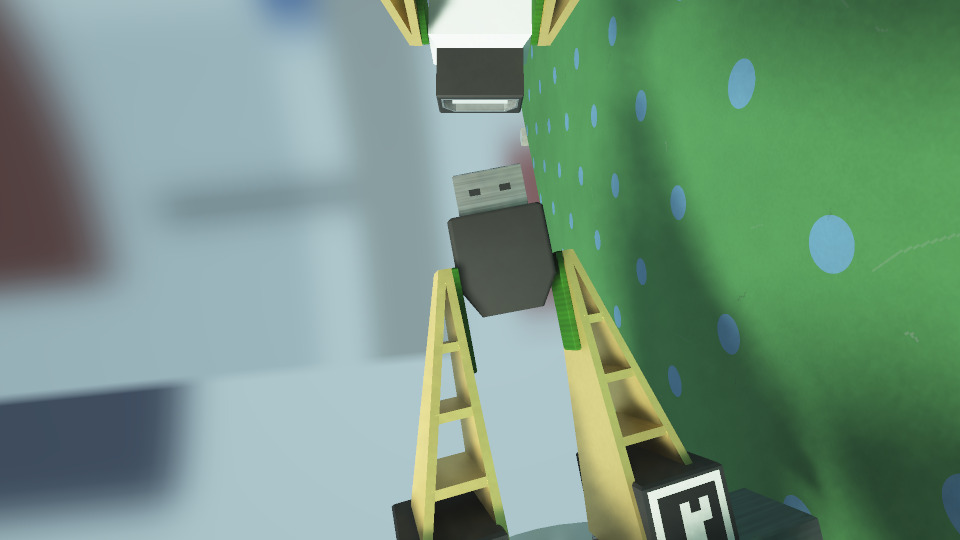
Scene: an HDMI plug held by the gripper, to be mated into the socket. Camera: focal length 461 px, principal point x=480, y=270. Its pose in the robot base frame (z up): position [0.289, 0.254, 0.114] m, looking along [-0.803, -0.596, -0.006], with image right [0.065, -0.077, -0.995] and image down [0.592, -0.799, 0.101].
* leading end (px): x=485, y=172
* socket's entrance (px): x=479, y=105
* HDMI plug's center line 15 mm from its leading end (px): x=499, y=243
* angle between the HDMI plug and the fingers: 0°
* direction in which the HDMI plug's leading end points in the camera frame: [-0.18, -0.98, 0.09]
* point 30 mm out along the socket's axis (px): x=479, y=251
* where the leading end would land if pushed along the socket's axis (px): x=485, y=111

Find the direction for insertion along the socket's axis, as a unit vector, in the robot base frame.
[-0.67, 0.74, -0.10]

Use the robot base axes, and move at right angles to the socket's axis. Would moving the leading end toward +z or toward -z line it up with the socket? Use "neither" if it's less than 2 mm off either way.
neither

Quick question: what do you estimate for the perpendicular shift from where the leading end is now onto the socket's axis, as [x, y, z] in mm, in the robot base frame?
[1.9, 1.9, 1.2]

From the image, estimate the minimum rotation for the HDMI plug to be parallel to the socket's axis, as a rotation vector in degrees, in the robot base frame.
[-8, -7, 0]

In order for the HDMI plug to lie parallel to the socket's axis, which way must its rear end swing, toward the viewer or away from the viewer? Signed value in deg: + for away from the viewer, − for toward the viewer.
0

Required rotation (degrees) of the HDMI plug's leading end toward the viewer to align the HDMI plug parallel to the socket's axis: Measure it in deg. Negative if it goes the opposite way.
0

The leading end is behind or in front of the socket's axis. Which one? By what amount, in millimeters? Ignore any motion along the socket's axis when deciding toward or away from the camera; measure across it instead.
3 mm behind

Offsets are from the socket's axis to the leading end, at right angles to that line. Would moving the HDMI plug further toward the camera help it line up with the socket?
Yes

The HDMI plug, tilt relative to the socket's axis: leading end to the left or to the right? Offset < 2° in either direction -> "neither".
left
